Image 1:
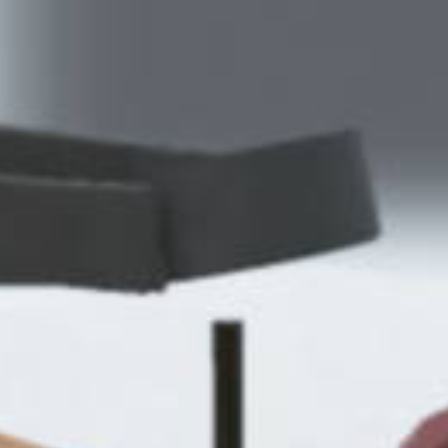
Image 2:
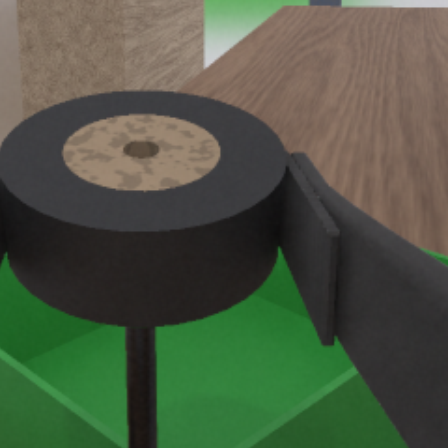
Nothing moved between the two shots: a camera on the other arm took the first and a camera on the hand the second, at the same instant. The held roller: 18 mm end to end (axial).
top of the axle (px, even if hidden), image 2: [139, 293]
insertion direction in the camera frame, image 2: [0.02, 0.96, 0.27]
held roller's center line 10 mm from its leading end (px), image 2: [141, 190]
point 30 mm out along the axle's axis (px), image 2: [136, 129]

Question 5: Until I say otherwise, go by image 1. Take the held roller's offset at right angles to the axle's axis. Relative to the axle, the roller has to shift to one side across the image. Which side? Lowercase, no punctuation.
left

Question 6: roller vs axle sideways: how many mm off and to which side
1 mm, right
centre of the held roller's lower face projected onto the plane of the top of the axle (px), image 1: [236, 322]
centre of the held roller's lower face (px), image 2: [142, 238]
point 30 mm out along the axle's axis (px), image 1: [227, 138]
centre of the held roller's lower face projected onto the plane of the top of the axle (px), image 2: [142, 288]

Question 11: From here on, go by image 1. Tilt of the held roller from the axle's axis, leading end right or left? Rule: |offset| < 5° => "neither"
right

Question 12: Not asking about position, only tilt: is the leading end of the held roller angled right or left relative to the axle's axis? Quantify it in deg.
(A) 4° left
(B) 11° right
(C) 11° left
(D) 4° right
B
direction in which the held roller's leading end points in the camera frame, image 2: [0.01, 0.89, 0.46]
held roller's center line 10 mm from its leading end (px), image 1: [224, 204]

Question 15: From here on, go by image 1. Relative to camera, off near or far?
Near

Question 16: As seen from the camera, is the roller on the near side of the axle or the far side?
near
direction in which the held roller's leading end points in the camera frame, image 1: [0.20, 0.98, 0.04]
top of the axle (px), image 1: [227, 321]

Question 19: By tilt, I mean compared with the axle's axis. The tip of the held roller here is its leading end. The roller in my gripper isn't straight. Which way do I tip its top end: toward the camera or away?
Toward the camera.
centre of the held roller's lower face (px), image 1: [236, 264]
